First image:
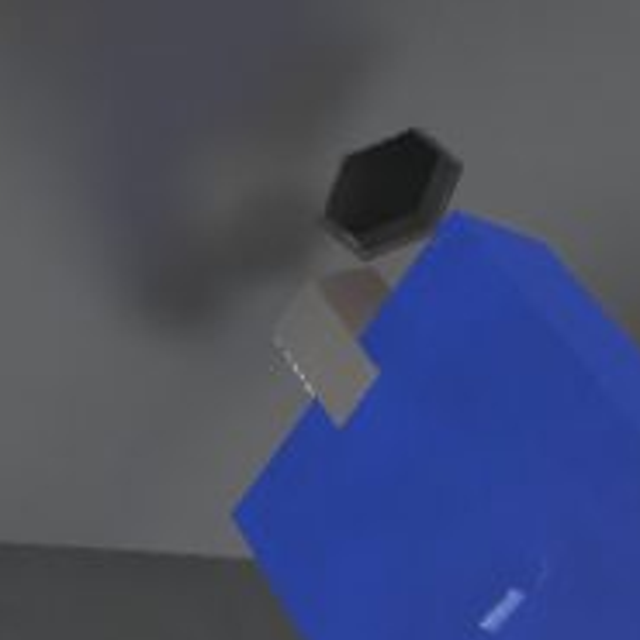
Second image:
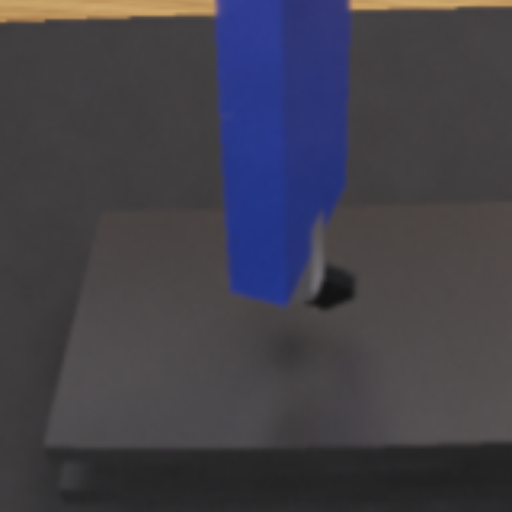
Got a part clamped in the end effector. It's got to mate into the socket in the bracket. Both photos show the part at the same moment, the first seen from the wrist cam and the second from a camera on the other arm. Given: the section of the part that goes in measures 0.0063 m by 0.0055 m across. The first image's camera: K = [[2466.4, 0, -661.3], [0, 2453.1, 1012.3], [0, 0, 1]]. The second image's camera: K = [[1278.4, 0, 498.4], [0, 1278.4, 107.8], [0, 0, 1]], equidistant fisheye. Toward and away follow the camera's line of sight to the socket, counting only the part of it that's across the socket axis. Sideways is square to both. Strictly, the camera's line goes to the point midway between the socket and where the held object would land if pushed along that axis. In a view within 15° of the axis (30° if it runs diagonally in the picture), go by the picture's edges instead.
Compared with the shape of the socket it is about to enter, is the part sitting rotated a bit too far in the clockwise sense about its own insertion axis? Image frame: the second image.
Yes

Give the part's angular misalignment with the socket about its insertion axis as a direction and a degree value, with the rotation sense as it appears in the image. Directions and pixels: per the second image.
clockwise 16 deg

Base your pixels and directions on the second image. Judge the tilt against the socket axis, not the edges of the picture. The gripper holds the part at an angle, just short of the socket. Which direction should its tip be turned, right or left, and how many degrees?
Right, 4 degrees

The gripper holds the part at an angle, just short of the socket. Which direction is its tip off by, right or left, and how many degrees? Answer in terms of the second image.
Left, 4 degrees

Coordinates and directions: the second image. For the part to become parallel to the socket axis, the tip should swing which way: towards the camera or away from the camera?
towards

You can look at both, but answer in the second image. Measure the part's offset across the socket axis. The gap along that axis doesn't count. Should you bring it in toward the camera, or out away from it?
Out away from it

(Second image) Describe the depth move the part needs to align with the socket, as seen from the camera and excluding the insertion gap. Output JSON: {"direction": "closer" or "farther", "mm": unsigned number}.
{"direction": "farther", "mm": 4.2}
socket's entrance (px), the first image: [390, 195]
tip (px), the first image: [332, 317]
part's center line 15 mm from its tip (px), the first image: [450, 480]
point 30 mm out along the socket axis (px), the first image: [623, 496]
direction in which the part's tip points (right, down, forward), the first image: [-0.08, -0.70, 0.71]
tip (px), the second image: [291, 283]
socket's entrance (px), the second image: [325, 286]
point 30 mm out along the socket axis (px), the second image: [304, 38]
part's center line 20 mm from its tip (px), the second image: [289, 123]
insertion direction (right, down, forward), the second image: [-0.02, 0.82, 0.57]
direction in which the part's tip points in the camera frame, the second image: [-0.09, 0.79, 0.60]
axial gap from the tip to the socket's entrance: 4.8 mm
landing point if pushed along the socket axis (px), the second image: [295, 318]
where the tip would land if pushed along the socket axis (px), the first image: [304, 275]

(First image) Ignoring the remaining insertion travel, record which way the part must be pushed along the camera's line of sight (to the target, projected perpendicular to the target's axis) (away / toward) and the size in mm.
Toward, 0.9 mm

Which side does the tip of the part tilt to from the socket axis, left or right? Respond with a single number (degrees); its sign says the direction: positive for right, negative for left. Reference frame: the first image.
-1
